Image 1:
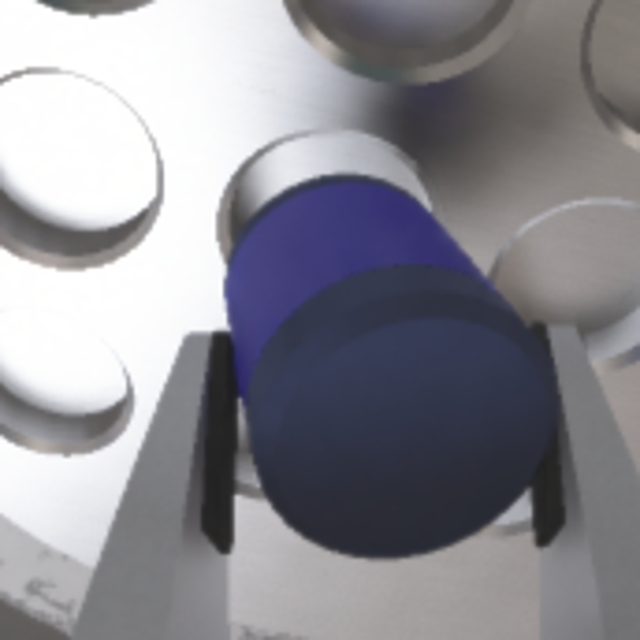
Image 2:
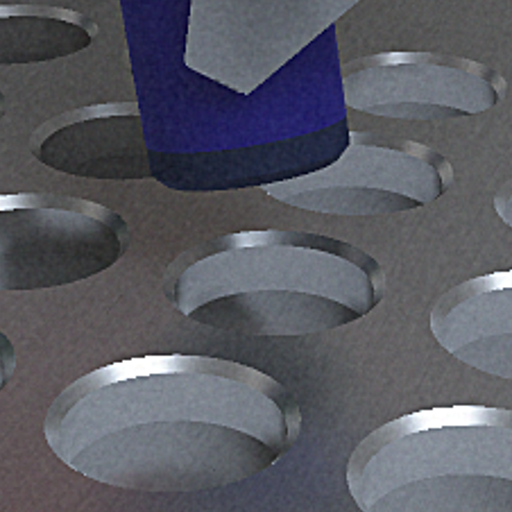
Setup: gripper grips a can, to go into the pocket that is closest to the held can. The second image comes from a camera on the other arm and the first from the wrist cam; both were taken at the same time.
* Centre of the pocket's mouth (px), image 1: (329, 234)
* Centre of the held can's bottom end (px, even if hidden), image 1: (336, 279)
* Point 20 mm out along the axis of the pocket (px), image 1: (325, 302)
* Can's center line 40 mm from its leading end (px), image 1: (404, 421)
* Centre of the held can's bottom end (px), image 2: (251, 168)
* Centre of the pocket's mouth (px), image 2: (274, 280)
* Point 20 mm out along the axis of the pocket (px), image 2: (274, 173)
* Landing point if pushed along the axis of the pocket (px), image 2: (252, 274)
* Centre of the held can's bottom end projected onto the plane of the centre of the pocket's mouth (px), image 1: (340, 213)
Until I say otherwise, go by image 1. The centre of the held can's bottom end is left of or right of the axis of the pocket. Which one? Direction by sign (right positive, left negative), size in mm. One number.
1.5
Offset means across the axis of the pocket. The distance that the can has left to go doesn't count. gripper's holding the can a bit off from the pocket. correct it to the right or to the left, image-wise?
to the left
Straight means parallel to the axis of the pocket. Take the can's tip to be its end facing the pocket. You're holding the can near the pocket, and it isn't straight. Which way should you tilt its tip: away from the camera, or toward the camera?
toward
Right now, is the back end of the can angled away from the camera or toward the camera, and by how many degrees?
Toward the camera, 11 degrees
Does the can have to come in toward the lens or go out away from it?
out
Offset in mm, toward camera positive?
4.1 mm
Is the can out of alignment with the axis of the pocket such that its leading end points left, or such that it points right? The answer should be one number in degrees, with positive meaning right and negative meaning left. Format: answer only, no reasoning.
-12
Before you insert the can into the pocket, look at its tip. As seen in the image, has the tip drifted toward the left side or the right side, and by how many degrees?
The left side, 12 degrees
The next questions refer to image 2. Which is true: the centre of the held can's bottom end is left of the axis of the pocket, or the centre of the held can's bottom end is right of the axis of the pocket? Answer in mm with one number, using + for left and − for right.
3.8
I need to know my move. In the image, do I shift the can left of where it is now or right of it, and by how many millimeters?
Right of it, 3.8 mm
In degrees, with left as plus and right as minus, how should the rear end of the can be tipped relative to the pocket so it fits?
-9°
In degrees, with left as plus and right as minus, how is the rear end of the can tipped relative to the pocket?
+9°
